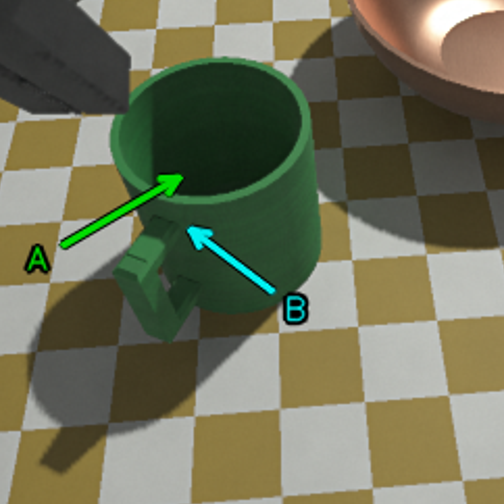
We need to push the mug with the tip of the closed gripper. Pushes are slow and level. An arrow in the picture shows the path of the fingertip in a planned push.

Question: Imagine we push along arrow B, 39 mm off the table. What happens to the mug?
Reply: It slides, and turns clockwise by about 30° (seen from above).
